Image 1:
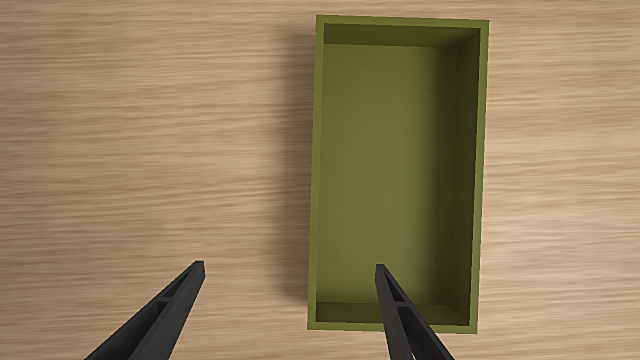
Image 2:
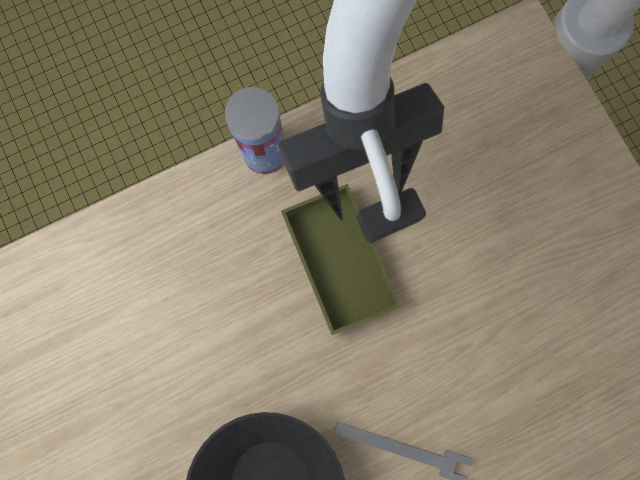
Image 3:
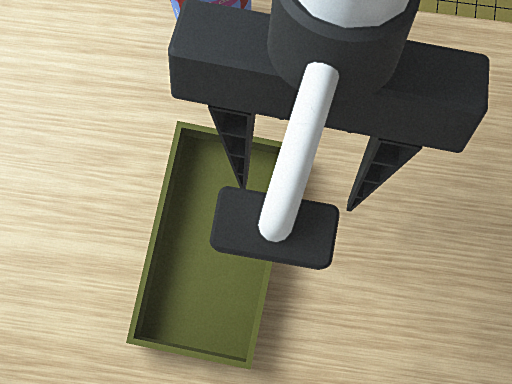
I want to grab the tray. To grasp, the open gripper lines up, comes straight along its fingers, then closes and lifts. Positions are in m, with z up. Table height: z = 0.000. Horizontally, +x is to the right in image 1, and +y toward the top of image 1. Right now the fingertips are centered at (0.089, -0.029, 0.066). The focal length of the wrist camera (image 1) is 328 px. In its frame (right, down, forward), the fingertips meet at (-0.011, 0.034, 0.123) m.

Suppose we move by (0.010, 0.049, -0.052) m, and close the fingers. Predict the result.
It's held firmly, and lifts cleanly.
